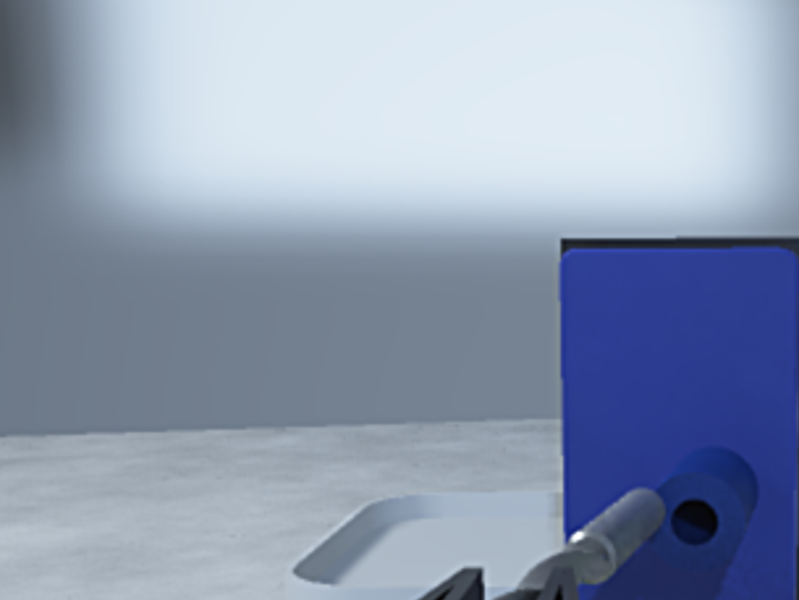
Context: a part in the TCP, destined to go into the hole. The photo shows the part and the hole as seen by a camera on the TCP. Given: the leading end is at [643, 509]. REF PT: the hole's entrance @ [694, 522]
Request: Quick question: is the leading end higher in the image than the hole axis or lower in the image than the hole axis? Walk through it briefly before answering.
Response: Leading end at [643, 509], hole at [694, 522]
Gap along the axis ≈ 2.3 mm
Pushed straight in, it lands at [645, 507]
Its miss has a component of 13.3 px up in the image
Scale that way ≈ 4.49 px/mm
Offset = 13.3 / 4.49 = 3.0 mm
=> Higher
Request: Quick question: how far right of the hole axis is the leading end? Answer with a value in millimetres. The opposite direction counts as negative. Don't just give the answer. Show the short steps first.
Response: Leading end at [643, 509], hole at [694, 522]
Gap along the axis ≈ 2.3 mm
Pushed straight in, it lands at [645, 507]
Its miss has a component of 49.1 px left
Scale that way ≈ 4.53 px/mm
Offset = 49.1 / 4.53 = 10.8 mm
=> -10.8
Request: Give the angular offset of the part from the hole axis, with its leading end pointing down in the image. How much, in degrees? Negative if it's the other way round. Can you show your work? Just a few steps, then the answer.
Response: Leading end at [643, 509]
50 mm back along its center line: [582, 564]
If it were straight, that would be at [597, 565]
The difference has a component of 0.5 px up in the image
At about 5.52 px/mm, that's 0.5 / 5.52 = 0.1 mm
Its rear end leans asin(0.1 / 50) = 0° that way
=> 0
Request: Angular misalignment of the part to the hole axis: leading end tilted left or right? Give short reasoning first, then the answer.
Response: Leading end at [643, 509]
50 mm back along its center line: [582, 564]
If it were straight, that would be at [597, 565]
The difference has a component of 14.6 px left
At about 5.56 px/mm, that's 14.6 / 5.56 = 2.6 mm
Its rear end leans asin(2.6 / 50) = 3° that way, so its leading end points right
=> Right
